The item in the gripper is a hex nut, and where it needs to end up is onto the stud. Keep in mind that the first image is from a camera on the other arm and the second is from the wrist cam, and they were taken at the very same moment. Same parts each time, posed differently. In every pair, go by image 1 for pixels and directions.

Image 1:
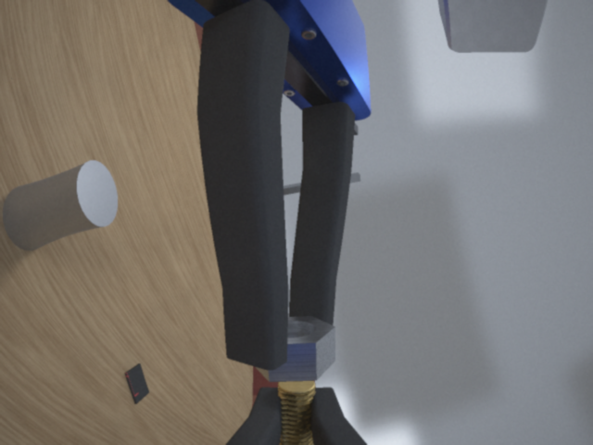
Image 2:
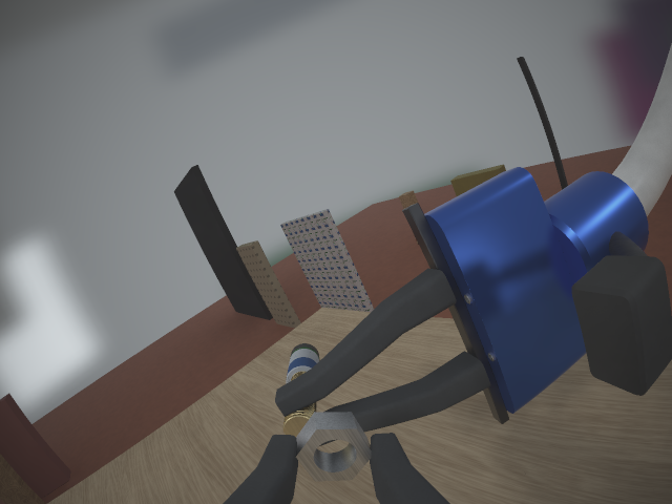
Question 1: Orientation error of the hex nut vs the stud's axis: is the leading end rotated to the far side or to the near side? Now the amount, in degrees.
far side, 2.3 degrees
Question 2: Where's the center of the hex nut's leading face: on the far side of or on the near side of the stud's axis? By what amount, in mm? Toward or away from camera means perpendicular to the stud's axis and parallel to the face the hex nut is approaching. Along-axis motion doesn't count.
near side, 15 mm

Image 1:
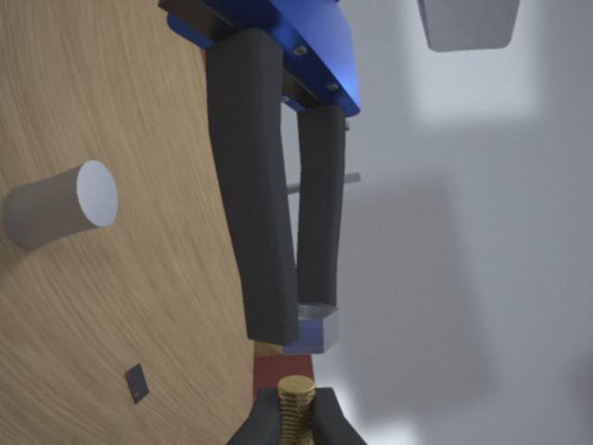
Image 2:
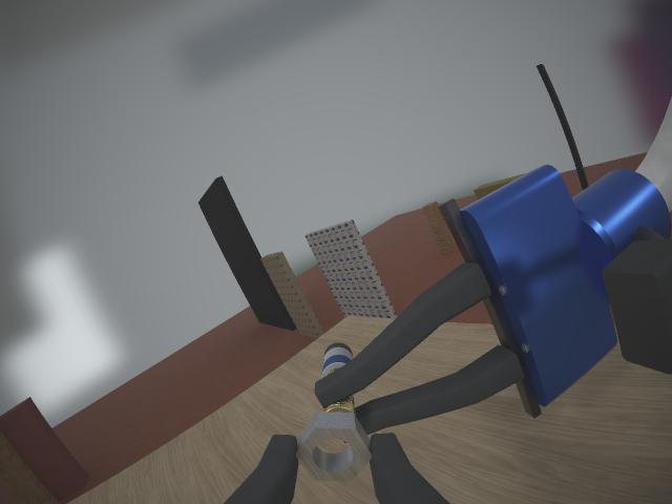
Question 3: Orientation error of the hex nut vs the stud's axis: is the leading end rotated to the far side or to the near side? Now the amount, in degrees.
far side, 0.4 degrees
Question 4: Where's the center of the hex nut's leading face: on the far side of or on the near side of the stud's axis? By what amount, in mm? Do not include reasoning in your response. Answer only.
far side, 1 mm

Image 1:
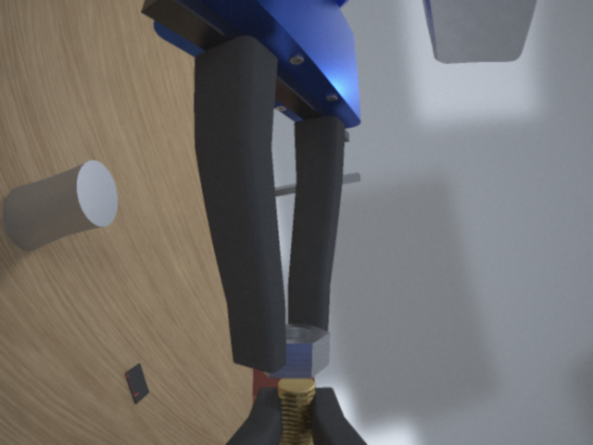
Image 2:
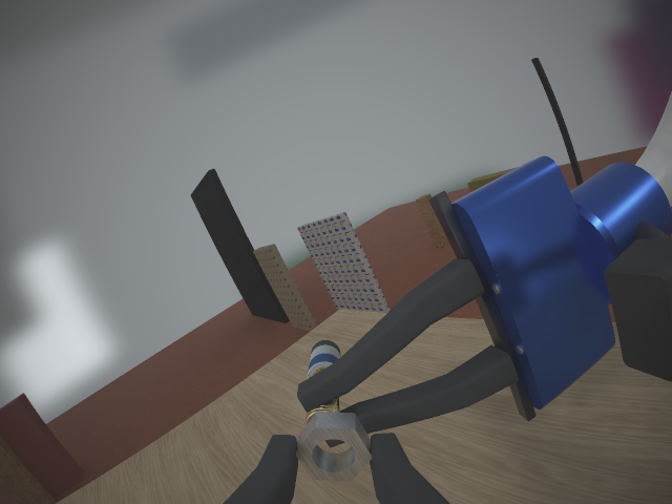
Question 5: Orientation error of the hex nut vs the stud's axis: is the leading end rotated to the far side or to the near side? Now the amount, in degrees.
near side, 2.4 degrees
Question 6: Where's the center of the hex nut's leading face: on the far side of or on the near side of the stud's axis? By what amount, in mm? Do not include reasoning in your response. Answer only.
near side, 5 mm
